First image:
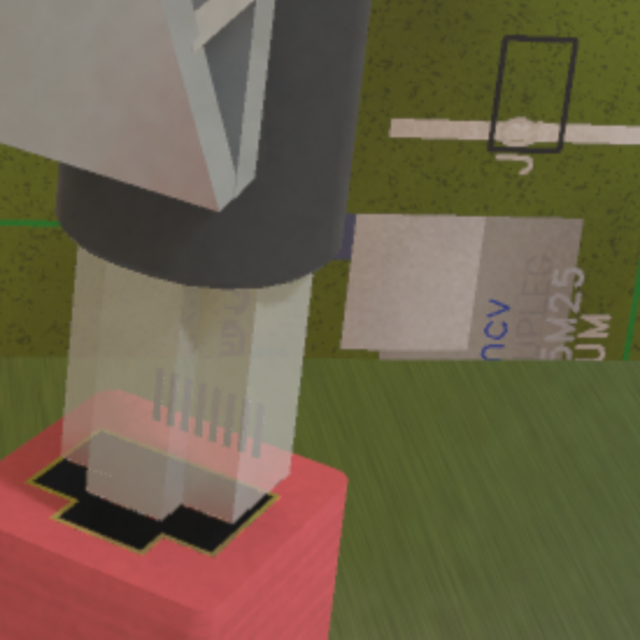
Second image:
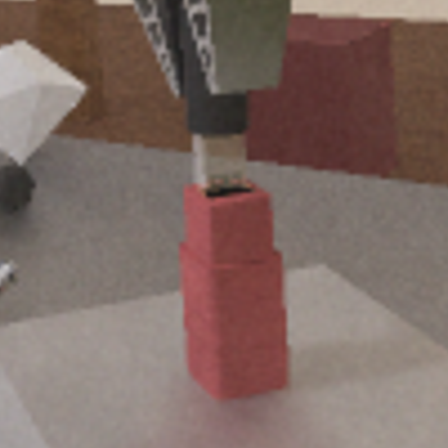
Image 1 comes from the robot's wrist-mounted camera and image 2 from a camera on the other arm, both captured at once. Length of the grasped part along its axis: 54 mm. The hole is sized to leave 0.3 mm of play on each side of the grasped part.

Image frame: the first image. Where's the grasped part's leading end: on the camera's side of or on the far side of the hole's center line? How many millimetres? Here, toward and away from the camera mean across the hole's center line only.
camera's side, 1 mm

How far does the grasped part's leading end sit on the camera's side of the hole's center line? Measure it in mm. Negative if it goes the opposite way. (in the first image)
1

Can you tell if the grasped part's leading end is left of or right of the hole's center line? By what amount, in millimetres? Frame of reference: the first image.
right, 1 mm

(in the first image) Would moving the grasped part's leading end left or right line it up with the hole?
left
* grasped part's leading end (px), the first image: [175, 468]
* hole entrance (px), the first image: [153, 489]
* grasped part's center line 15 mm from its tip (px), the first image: [198, 232]
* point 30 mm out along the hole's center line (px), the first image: [199, 8]
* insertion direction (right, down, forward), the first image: [-0.11, 0.95, 0.29]
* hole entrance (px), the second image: [226, 191]
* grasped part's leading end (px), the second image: [221, 184]
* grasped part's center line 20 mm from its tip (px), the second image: [217, 110]
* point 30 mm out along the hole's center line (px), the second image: [219, 79]
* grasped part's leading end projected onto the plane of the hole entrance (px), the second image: [221, 191]
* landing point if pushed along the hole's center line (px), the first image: [172, 498]
